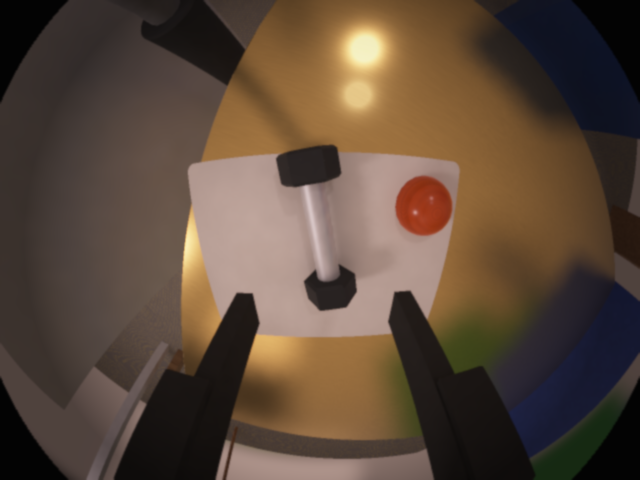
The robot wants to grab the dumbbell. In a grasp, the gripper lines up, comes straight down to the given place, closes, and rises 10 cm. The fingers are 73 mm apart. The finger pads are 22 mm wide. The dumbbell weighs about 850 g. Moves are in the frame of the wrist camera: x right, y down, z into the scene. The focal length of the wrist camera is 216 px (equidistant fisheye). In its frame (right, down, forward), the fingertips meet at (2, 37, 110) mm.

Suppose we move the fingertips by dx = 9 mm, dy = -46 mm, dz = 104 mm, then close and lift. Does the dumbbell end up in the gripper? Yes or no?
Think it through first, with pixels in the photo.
Open fingertips: (294, 230) and (367, 230)
Their height above the table: 22 mm
Way in: clear.
The fingers overlap it by 15 mm from their tips.
Width at the pads: 25 mm
Once gripped, the pads press on it head-on.
Weight: about 850 g
Center of mass: (320, 232), 1 mm horizontally from the middle of where it's gripped
The pads can hold that.
Answer: Yes
